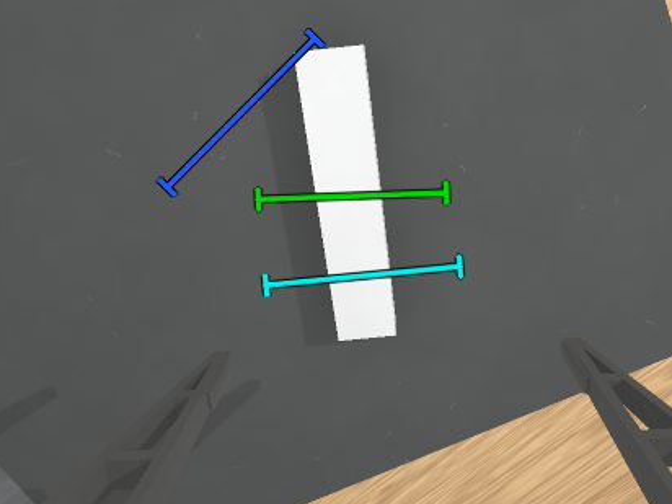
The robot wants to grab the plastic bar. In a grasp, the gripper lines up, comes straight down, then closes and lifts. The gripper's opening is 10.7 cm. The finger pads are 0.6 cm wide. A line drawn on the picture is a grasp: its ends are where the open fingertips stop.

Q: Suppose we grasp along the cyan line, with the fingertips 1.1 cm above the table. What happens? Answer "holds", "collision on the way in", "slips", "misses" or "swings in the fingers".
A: holds
